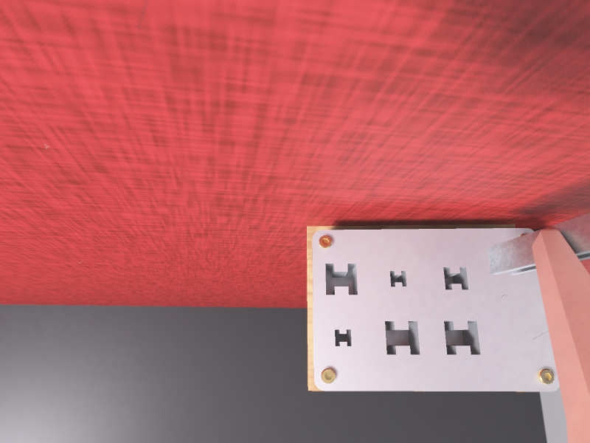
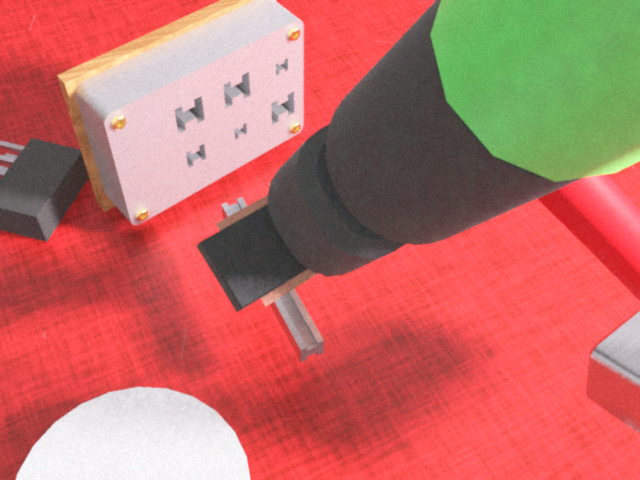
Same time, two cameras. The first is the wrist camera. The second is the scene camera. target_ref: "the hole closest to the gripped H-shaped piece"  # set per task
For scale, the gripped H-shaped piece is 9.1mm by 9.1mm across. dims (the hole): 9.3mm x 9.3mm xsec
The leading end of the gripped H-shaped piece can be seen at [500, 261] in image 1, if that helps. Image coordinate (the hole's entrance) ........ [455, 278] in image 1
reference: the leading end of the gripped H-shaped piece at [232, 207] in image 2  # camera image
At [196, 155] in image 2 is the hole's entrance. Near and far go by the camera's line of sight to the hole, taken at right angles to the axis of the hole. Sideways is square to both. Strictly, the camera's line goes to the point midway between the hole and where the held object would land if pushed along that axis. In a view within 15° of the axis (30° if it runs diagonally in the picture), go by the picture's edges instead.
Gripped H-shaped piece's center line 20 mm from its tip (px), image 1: [546, 248]
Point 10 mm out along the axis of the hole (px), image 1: [464, 274]
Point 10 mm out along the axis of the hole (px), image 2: [209, 169]
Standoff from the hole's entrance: 32.2 mm
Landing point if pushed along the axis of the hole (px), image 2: [187, 163]
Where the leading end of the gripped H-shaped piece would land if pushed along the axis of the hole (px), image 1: [466, 274]
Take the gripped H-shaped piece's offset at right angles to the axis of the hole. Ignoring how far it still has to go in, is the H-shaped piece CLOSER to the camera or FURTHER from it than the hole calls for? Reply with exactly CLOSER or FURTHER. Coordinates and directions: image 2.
CLOSER
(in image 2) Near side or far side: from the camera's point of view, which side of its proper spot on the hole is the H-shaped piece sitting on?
Near side
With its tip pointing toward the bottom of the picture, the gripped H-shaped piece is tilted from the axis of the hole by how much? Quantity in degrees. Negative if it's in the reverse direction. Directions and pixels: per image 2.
-13
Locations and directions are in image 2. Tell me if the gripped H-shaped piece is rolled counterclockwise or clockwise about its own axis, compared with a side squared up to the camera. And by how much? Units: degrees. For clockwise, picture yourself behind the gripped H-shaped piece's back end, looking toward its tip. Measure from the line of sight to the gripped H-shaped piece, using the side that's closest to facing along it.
15 deg clockwise
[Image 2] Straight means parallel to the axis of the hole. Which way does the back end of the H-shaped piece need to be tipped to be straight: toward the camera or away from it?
The back end needs to be tipped away from the camera.
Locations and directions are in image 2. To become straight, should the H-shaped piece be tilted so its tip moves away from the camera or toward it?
It should be tilted so its tip moves toward the camera.
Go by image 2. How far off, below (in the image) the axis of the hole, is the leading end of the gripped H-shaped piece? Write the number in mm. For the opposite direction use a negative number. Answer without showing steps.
4.7
